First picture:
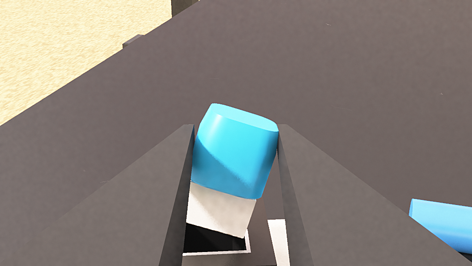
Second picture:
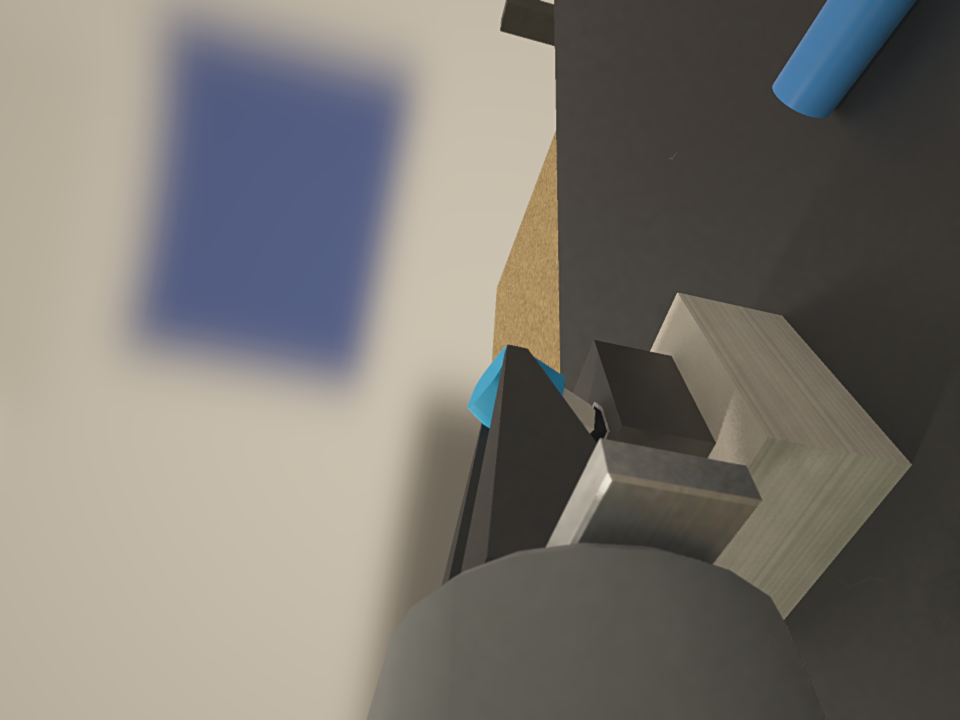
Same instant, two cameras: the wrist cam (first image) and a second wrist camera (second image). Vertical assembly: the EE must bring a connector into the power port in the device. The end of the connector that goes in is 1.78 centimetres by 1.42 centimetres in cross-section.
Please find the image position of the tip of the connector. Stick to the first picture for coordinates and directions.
(211,219)
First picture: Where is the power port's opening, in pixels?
(211,235)
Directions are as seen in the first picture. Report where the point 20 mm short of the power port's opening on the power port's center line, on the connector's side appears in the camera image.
(209,171)
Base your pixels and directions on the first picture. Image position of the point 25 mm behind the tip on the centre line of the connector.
(238,134)
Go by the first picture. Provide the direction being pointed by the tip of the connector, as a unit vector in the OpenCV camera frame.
[-0.30, 0.93, 0.20]
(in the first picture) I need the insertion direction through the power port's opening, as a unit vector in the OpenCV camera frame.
[0.00, 0.90, 0.43]
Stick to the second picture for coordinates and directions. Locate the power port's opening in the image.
(591,439)
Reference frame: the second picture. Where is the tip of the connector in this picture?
(575,433)
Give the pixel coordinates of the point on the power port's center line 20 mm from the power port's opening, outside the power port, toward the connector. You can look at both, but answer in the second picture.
(522,426)
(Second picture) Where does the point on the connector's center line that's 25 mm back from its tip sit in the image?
(502,386)
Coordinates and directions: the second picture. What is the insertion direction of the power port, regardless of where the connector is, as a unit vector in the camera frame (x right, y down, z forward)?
[0.97, 0.19, 0.15]
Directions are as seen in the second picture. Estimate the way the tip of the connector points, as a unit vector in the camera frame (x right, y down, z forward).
[0.83, 0.54, 0.14]
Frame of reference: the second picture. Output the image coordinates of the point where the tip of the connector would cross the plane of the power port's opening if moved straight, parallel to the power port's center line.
(590,436)
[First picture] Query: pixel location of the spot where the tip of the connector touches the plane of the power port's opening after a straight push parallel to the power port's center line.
(211,232)
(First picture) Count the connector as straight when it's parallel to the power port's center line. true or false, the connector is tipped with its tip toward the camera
true
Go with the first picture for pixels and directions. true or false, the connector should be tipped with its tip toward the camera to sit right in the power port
false
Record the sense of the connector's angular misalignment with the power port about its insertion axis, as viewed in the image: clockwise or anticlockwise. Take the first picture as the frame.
clockwise
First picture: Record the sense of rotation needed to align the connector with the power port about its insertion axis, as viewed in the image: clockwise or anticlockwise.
anticlockwise
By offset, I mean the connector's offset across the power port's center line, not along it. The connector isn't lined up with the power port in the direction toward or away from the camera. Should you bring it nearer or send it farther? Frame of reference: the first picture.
Nearer
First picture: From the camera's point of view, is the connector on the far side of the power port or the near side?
The far side
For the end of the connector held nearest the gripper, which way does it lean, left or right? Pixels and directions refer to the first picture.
right
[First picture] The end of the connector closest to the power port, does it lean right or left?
It leans left.
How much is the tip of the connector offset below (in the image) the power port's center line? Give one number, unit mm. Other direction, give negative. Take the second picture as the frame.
-0.8
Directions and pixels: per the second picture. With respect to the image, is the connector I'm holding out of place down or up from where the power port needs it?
up
